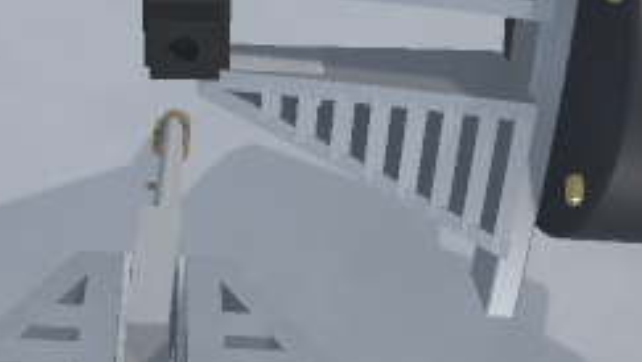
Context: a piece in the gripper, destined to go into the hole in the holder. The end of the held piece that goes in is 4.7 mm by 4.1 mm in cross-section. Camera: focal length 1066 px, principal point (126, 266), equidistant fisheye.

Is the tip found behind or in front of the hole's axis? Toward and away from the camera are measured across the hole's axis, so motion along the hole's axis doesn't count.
Behind
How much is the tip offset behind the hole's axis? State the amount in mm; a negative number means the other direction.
3.0
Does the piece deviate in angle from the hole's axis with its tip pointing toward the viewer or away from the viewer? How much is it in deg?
0°
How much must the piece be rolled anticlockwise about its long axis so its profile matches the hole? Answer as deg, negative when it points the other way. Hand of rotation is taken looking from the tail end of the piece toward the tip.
-1
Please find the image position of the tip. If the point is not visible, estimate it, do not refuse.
(176, 120)
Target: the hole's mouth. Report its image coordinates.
(184, 50)
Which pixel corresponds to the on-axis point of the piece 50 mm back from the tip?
(149, 333)
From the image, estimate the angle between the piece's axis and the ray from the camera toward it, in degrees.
24°
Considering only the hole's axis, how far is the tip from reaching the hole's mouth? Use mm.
19.4 mm
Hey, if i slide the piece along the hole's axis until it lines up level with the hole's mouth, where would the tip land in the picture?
(182, 68)
